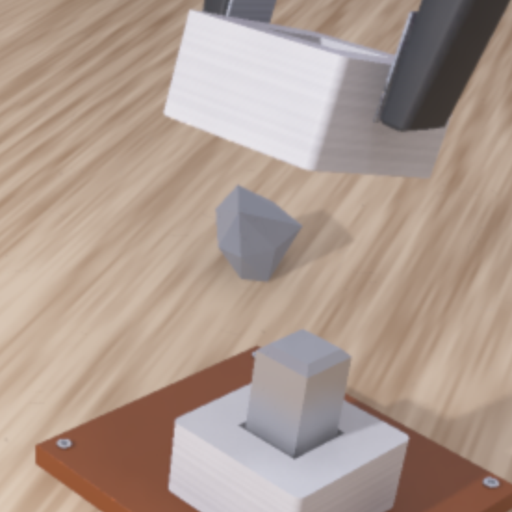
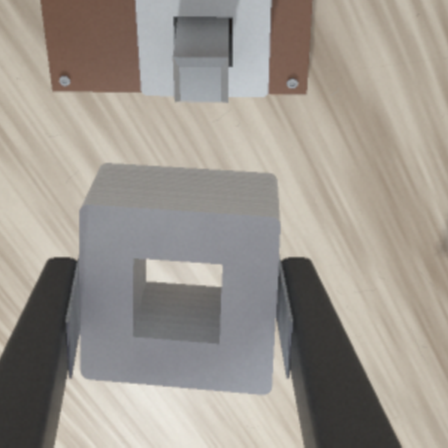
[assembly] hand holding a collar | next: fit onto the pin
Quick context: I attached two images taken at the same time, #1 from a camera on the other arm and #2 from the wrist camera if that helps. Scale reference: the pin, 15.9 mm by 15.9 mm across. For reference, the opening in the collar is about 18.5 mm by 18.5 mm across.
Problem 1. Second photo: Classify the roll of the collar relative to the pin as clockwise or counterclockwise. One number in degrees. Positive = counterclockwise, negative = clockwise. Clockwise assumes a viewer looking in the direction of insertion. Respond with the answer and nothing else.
-2

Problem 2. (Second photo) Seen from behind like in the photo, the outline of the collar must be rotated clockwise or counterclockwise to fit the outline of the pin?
counterclockwise

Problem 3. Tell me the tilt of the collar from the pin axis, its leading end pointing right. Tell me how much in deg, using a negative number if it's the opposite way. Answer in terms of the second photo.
3

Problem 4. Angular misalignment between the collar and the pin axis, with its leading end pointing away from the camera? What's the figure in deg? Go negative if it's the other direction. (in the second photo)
16

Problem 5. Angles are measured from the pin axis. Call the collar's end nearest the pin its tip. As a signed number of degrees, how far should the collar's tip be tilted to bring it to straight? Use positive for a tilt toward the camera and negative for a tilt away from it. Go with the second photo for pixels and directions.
+16°

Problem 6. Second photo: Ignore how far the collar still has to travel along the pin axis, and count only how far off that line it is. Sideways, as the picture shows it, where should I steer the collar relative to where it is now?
Further right

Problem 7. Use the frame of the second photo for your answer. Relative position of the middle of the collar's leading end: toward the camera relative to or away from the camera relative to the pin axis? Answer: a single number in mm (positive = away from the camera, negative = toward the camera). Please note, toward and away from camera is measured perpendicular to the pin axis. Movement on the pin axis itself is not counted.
12.1
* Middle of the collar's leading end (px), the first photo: (296, 146)
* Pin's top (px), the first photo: (305, 346)
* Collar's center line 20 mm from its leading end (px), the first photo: (325, 47)
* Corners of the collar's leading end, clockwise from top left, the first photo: (159, 113), (285, 126), (433, 179), (309, 171)
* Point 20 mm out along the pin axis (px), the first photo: (318, 268)
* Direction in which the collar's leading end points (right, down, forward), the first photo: [-0.21, 0.88, 0.42]
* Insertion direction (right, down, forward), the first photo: [-0.02, 0.80, 0.60]
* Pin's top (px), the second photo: (200, 84)
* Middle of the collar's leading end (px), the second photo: (185, 248)
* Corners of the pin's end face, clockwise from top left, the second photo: (179, 66), (221, 67), (221, 101), (180, 100)
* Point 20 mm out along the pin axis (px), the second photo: (197, 127)
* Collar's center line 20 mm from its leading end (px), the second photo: (177, 299)
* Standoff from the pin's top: 51.0 mm
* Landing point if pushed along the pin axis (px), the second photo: (195, 118)
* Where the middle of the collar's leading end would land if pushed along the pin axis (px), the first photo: (265, 359)
